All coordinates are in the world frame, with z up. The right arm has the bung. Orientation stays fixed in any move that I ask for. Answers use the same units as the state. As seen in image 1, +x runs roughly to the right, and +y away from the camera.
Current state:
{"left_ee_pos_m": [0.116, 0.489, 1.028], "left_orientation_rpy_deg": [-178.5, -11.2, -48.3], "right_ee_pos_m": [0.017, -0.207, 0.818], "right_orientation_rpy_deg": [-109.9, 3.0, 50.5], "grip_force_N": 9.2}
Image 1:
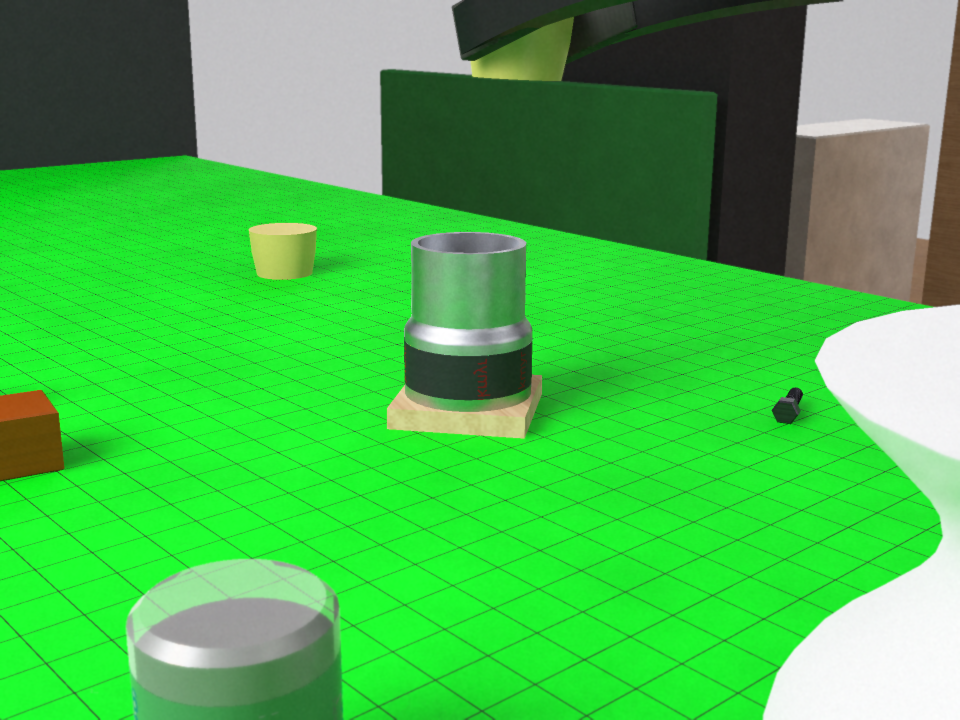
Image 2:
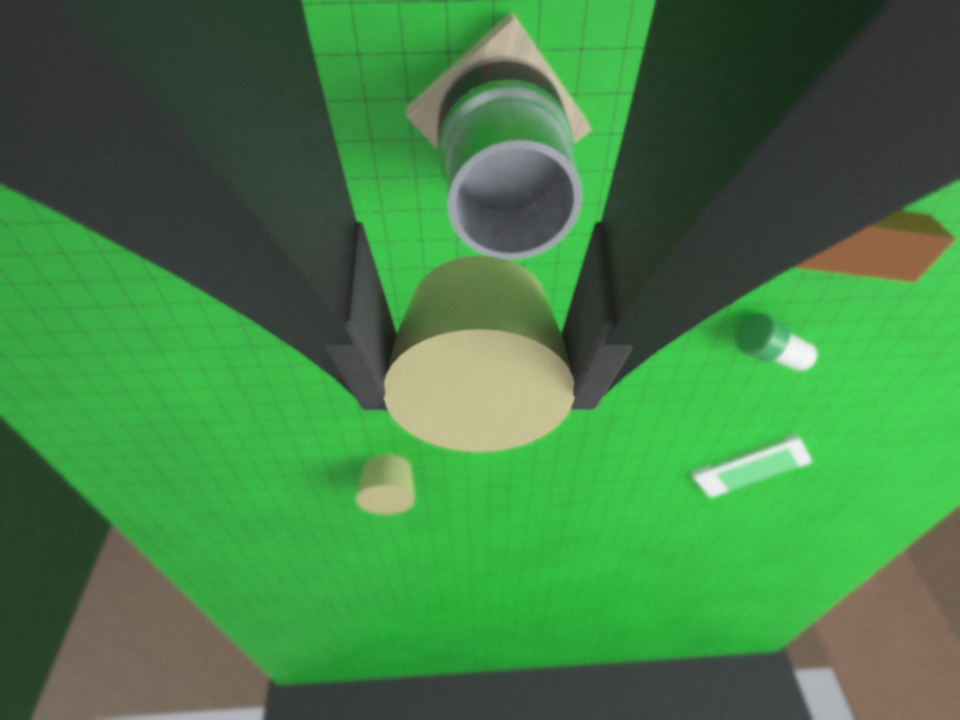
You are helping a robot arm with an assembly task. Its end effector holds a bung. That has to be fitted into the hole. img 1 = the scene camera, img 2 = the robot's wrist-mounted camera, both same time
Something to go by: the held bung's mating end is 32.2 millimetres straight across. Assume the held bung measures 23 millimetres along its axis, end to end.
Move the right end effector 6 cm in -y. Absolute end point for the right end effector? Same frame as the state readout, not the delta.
[0.017, -0.267, 0.818]
